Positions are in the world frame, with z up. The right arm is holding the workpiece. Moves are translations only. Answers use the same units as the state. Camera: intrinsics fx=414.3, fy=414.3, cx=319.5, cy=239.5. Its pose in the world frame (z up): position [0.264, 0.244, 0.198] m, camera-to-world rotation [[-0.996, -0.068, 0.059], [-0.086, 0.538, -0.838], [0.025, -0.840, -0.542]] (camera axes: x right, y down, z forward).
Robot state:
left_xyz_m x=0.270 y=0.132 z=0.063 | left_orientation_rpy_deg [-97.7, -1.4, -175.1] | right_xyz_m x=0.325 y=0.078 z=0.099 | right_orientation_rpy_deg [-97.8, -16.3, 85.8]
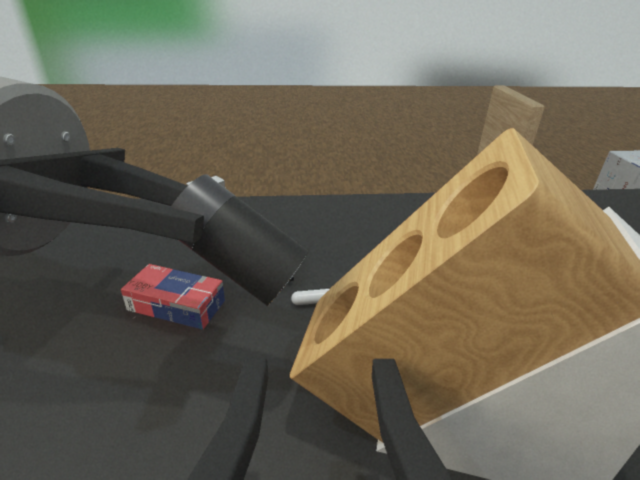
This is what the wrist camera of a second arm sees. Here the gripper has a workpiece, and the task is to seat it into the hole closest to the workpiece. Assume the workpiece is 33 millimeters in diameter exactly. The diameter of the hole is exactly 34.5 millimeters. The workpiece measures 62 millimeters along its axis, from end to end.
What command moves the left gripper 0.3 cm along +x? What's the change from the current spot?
x=0.003 y=0.000 z=0.000
